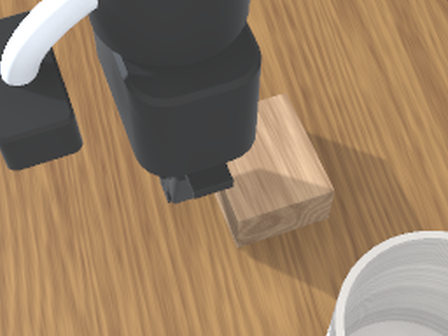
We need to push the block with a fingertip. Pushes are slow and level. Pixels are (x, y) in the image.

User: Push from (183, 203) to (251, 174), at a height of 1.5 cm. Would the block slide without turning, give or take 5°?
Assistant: Yes.
